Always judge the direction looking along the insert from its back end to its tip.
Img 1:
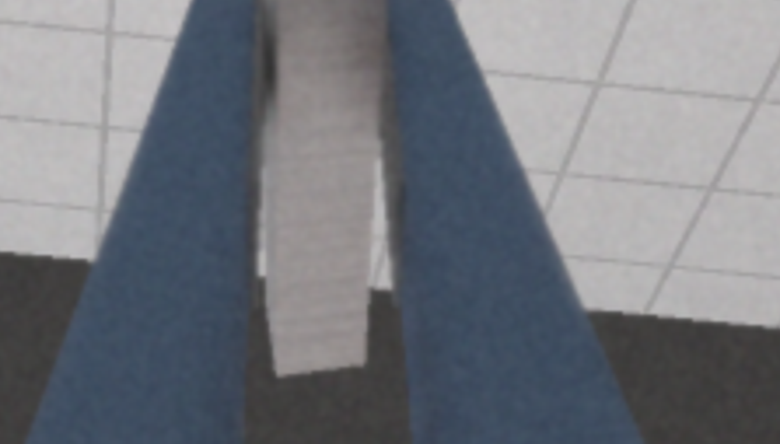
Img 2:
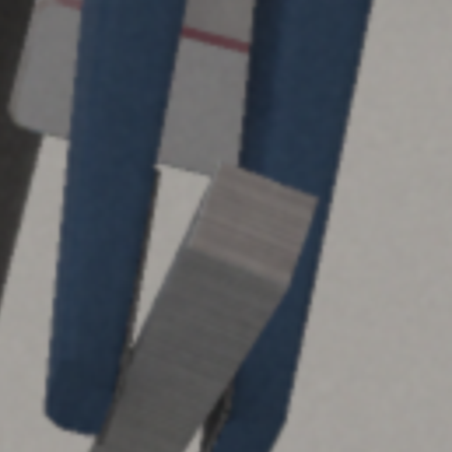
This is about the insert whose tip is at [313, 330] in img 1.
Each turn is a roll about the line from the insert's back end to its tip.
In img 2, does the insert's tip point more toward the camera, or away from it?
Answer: toward

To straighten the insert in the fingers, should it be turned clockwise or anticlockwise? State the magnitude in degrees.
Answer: 8° clockwise
